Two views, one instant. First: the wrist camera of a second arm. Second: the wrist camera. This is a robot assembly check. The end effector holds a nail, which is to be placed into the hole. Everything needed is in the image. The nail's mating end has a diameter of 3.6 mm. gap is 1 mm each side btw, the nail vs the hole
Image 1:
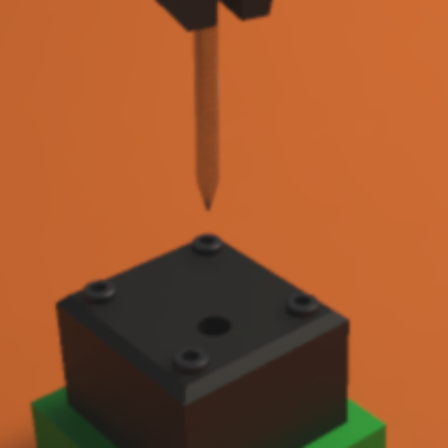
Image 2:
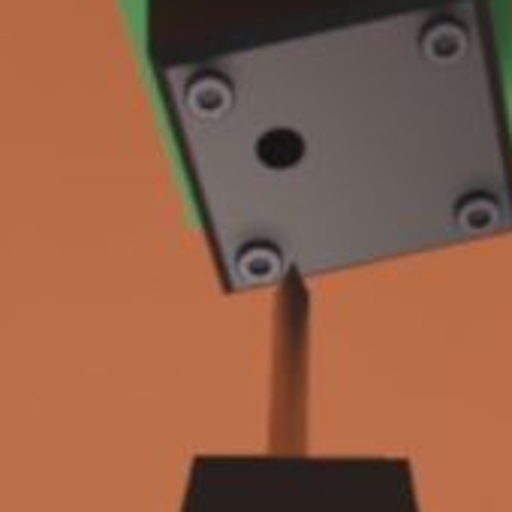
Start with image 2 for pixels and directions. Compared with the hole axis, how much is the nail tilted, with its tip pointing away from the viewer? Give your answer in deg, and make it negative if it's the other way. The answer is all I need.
1

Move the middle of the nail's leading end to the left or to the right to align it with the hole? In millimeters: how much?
0.0 mm

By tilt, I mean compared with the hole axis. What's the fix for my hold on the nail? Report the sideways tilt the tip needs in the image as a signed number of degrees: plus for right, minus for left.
-5°

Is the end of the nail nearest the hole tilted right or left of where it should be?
right
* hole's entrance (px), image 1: [214, 326]
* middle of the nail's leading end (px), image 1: [208, 210]
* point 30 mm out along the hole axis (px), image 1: [206, 160]
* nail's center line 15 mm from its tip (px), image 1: [207, 124]
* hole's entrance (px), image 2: [280, 148]
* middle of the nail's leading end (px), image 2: [293, 264]
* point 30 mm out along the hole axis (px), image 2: [298, 318]
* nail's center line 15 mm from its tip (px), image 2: [290, 361]
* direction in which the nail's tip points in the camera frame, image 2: [0.01, -0.58, 0.82]
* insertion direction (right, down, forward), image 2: [-0.07, -0.58, 0.81]
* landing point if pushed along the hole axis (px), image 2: [280, 147]
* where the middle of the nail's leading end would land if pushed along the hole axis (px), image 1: [213, 326]
